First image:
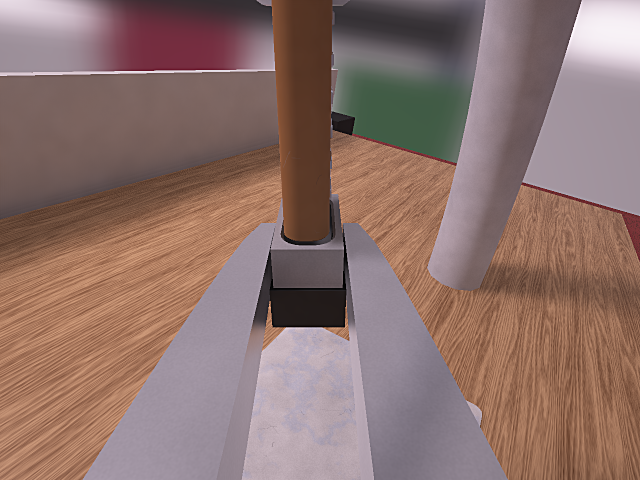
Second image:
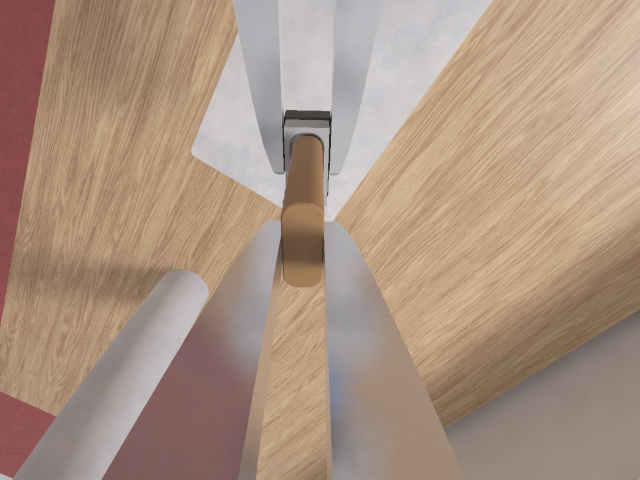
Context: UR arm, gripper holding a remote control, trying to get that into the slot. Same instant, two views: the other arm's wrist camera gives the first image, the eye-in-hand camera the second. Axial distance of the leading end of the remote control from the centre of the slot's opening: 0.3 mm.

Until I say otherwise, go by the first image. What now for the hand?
It's lined up and straight, so push it straight in.
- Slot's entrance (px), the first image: (309, 217)
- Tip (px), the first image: (307, 216)
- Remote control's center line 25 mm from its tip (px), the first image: (306, 163)
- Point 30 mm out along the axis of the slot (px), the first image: (307, 152)
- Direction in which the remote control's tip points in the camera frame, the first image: [0.00, 0.86, 0.50]
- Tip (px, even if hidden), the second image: (307, 169)
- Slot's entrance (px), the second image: (306, 169)
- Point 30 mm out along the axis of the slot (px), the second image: (305, 187)
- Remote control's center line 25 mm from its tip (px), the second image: (306, 184)
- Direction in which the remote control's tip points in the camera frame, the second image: [-0.01, -0.52, 0.85]
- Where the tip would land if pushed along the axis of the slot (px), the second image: (307, 169)
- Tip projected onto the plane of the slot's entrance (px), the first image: (307, 217)
